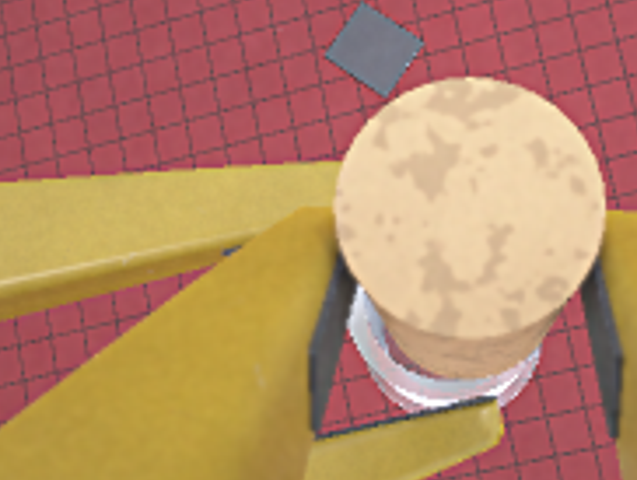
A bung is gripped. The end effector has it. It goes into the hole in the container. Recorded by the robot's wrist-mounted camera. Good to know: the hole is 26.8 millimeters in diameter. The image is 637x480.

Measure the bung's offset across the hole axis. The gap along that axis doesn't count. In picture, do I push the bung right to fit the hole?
No

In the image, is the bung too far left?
No

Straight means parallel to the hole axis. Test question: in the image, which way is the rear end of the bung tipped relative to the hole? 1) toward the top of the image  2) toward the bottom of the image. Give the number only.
1

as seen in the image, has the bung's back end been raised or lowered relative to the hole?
it's been raised.

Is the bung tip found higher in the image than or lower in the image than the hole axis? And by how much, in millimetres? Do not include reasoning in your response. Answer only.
lower, 2.1 mm

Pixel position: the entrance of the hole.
[447, 295]

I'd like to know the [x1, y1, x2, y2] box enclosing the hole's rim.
[364, 213, 531, 379]

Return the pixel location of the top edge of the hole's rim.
[447, 212]

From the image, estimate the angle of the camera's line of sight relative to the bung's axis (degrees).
12°

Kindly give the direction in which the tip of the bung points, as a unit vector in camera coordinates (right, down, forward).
[0.01, 0.26, 0.96]

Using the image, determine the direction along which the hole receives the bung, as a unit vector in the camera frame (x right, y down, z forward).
[0.01, 0.19, 0.98]

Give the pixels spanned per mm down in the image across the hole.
6.3

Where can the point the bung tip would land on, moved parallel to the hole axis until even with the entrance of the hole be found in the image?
[467, 308]

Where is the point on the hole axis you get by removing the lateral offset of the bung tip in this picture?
[446, 276]

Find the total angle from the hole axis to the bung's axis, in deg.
4°
